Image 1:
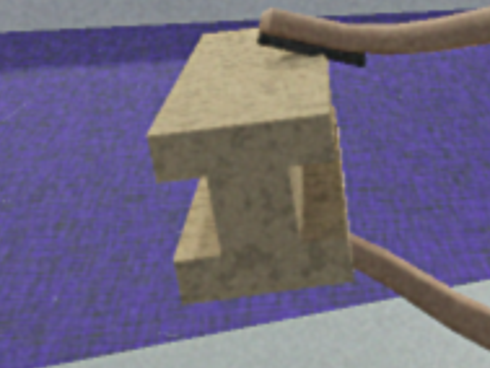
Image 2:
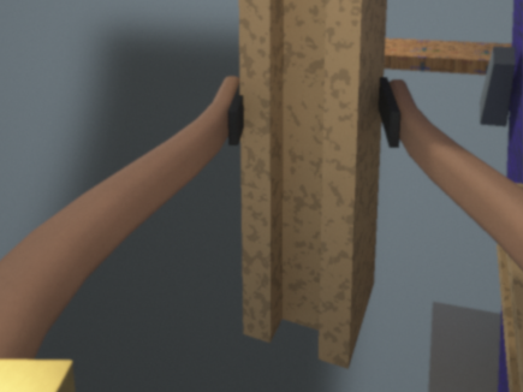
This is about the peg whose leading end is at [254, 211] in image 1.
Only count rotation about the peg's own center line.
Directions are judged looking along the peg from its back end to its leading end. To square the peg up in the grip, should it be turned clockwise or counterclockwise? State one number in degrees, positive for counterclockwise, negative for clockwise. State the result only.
+19
